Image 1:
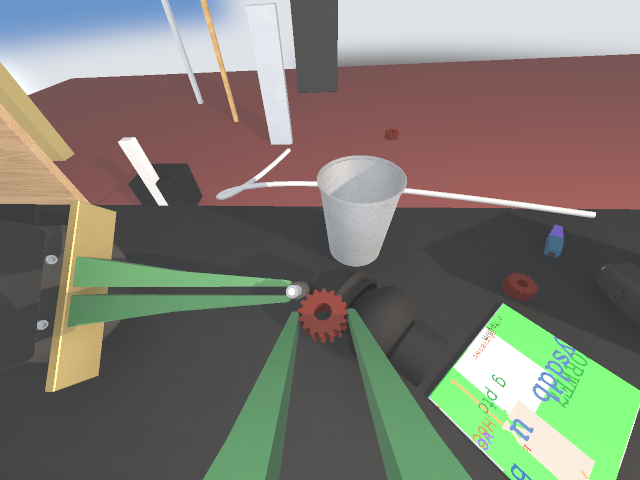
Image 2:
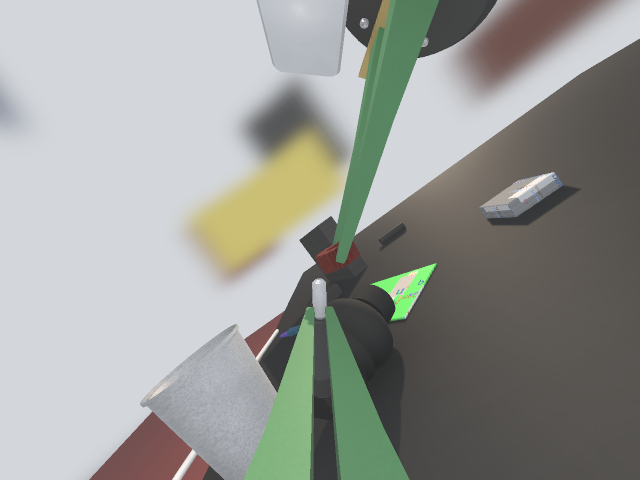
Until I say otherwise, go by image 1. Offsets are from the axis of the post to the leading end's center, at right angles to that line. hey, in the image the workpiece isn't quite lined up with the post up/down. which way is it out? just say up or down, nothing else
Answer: down
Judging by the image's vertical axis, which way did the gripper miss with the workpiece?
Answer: Down
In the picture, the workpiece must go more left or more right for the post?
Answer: More left
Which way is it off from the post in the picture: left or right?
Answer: Right
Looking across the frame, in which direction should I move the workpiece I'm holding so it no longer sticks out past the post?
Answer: To the left.
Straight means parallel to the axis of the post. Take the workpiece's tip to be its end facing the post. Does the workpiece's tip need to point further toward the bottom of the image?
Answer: No
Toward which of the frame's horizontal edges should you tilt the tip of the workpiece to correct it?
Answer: Toward the top edge
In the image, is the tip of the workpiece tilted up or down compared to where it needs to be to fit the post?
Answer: down
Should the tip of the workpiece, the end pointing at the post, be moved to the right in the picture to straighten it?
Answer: No
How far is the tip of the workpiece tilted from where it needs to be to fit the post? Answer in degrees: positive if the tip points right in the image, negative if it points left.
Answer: +3°
